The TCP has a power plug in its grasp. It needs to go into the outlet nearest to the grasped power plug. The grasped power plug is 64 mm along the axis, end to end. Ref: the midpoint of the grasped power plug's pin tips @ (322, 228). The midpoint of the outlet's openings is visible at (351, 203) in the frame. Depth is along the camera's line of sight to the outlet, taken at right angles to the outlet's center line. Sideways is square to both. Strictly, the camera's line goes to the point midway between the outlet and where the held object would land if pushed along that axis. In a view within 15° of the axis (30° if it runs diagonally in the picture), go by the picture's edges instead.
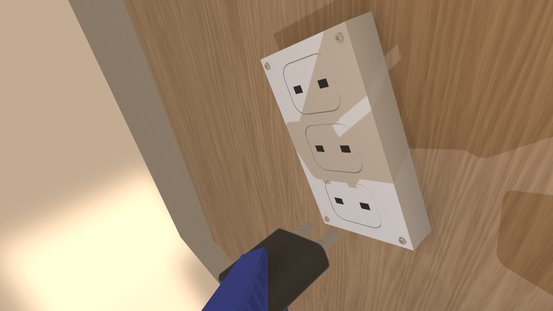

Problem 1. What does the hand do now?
It's lined up and straight, so slide it straight in.
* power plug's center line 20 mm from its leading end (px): (299, 248)
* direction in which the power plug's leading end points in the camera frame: [0.74, -0.47, 0.48]
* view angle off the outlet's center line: 55°
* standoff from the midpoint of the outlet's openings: 28.0 mm
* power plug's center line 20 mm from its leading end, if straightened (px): (299, 248)
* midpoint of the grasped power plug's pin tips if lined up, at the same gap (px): (322, 228)
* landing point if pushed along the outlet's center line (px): (351, 203)
